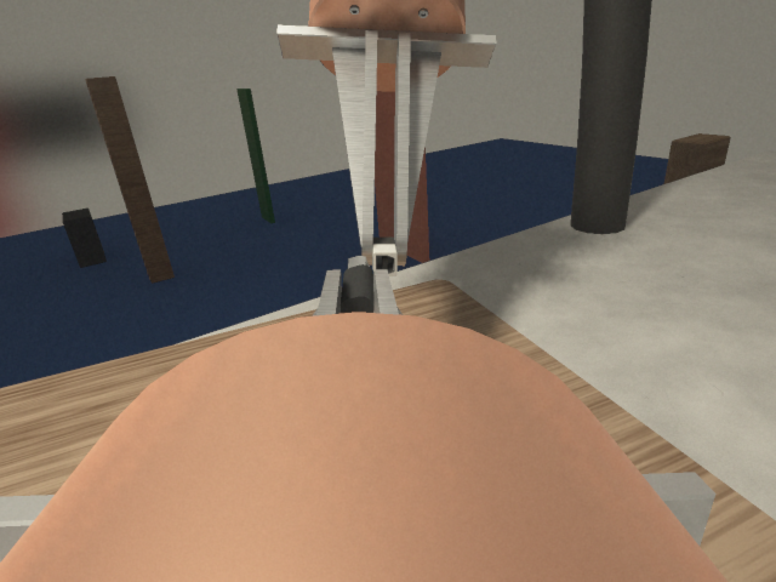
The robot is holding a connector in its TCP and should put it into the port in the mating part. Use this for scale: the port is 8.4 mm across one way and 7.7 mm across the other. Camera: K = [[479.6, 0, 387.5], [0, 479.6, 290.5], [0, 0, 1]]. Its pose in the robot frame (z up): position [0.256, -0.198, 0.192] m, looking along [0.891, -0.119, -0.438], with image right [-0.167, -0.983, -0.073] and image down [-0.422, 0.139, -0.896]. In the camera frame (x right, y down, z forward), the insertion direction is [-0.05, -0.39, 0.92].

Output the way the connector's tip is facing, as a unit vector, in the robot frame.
[0.99, -0.14, 0.04]

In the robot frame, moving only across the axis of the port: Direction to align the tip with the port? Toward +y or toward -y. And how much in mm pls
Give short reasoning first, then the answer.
Move to the right ≈ 11.3 mm, along [-0.12, -0.99, -0.03]
Move further from the camera ≈ 1.4 mm, along [-0.05, 0.04, -1.00]
y: 11.3 × -0.99 + 1.4 × 0.04 = -11.1 mm
Answer: -y, 11.1 mm

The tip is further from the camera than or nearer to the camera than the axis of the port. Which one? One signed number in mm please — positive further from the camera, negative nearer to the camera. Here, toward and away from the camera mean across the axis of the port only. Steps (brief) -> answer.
Tip at (359,263), port at (385,264)
Gap along the axis ≈ 0.6 mm
Pushed straight in, it lands at (359,263)
Its miss has a component of 3.0 px nearer to the camera
Scale that way ≈ 2.13 px/mm
Offset = 3.0 / 2.13 = 1.4 mm
Answer: -1.4

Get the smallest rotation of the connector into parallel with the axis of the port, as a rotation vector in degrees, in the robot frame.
[1, 5, 2]

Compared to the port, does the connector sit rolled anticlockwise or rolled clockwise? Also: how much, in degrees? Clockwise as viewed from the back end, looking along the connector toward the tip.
anticlockwise, 18°

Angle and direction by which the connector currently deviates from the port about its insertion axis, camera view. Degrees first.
18° counterclockwise

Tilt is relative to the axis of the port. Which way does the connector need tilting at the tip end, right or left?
Left

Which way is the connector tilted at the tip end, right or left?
Right

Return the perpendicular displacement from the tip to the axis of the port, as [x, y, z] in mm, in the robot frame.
[-1.4, -11.1, -1.8]

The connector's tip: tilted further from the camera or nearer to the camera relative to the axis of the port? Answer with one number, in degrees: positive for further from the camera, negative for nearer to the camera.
-5

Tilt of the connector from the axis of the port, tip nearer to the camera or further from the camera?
nearer

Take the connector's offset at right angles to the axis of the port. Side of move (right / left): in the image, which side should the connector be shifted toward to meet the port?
Right

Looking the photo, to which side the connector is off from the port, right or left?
Left

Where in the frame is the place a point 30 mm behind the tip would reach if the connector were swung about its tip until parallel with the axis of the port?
(359,290)
